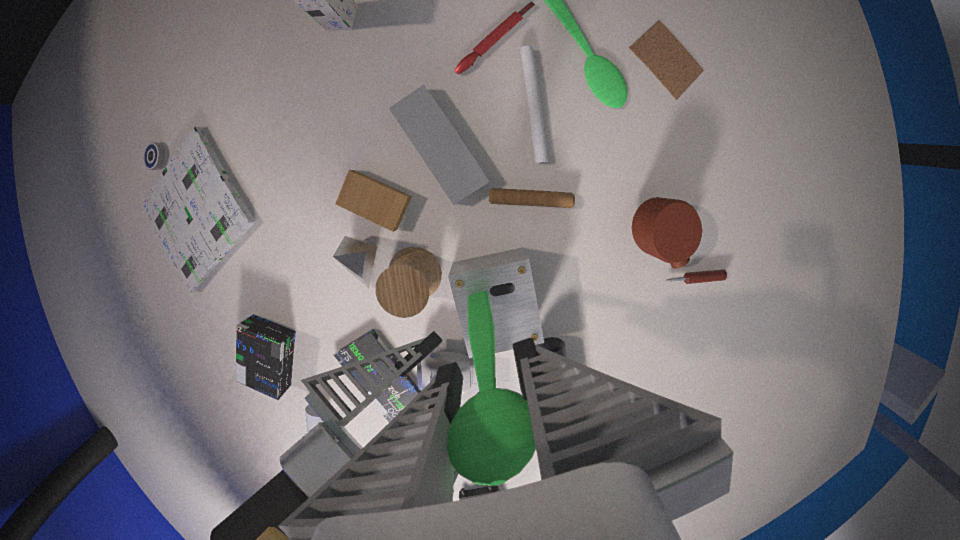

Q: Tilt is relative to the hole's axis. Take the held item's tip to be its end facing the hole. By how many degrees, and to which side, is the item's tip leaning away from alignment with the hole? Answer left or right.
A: 2.2 degrees, left
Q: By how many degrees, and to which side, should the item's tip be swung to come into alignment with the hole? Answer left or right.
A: 2.2 degrees, right
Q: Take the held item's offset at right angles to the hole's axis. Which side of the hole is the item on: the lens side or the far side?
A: the far side
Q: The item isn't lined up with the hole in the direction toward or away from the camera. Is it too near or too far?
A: Too far
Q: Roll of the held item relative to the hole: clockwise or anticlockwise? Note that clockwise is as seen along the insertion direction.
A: Anticlockwise
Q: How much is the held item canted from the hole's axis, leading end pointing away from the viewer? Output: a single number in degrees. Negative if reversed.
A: -1.7
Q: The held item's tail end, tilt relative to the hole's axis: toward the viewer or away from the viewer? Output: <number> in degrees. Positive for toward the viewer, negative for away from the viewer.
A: -1.7
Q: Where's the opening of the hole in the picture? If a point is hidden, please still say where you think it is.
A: (502, 289)
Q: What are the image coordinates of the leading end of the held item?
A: (477, 294)
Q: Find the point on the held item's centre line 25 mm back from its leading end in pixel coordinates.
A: (479, 309)
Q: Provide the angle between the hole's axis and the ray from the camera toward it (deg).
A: 17.2
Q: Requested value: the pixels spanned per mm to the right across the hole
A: 1.7
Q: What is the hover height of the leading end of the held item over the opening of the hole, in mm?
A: 0.3
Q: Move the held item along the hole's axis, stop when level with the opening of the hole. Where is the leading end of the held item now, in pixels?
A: (477, 294)
